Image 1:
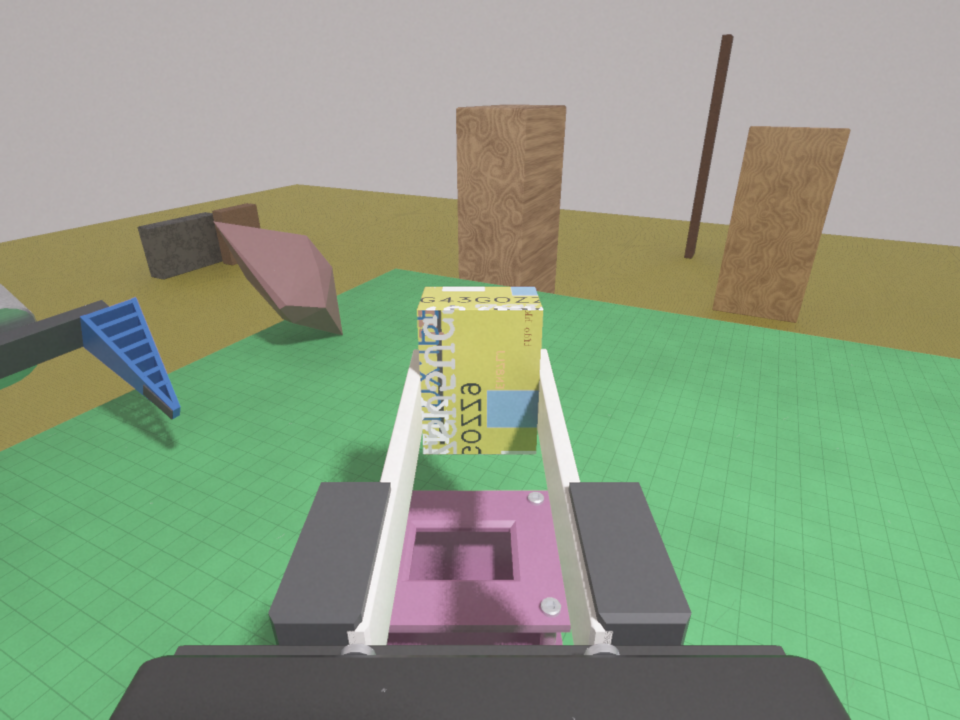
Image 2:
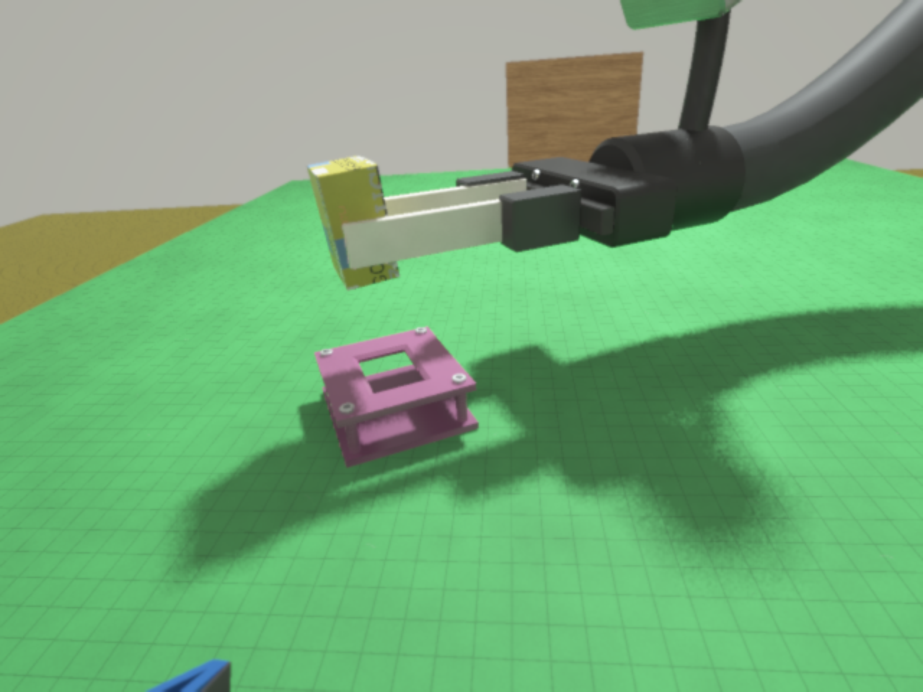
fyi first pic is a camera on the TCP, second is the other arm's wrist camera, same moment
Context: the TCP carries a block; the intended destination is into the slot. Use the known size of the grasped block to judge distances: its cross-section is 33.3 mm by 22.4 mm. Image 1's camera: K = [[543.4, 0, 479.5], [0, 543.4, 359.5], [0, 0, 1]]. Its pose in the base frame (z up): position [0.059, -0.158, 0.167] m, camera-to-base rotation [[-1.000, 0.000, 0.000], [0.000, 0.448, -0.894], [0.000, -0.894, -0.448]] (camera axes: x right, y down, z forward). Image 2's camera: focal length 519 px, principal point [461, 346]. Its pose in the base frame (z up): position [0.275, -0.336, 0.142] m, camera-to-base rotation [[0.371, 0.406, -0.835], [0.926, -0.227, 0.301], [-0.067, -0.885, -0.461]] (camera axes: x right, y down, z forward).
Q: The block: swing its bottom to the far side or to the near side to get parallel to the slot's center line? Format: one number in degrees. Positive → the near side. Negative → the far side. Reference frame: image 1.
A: -4.0
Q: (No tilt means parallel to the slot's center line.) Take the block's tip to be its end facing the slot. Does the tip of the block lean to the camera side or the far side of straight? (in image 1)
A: It leans to the camera side, by 4.0°.
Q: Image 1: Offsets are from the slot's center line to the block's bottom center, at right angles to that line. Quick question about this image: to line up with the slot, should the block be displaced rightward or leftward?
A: It should be displaced leftward.
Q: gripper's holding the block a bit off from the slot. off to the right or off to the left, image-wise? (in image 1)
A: to the right
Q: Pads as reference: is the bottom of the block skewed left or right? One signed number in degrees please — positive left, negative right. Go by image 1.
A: 0.0
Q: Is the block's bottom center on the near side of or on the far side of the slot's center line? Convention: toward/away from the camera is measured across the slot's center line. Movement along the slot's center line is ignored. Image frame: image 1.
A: Far side
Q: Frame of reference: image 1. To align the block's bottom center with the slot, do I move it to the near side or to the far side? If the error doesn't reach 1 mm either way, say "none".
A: Near side
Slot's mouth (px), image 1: [462, 548]
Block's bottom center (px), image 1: [480, 435]
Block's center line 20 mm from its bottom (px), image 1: [479, 377]
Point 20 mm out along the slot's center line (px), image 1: [461, 504]
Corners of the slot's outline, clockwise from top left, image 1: [415, 524], [510, 524], [514, 576], [408, 576]
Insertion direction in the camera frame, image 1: [0.00, 0.89, 0.45]
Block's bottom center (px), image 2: [365, 272]
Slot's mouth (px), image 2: [389, 367]
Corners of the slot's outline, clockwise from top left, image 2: [356, 357], [403, 346], [425, 377], [373, 391]
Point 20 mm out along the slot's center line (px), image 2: [383, 328]
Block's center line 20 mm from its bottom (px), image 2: [354, 227]
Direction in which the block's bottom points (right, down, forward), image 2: [0.13, 0.87, 0.48]
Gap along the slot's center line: 45.1 mm
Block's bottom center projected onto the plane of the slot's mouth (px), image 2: [380, 362]
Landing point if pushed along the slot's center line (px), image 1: [480, 542]
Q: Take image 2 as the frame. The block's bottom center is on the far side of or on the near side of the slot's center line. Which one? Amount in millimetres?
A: Far side, 5.5 mm
